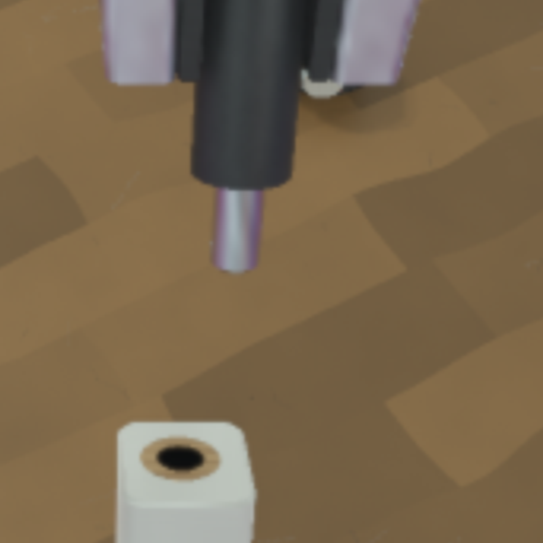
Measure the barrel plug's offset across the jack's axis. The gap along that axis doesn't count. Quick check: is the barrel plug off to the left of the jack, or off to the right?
It's off to the right.
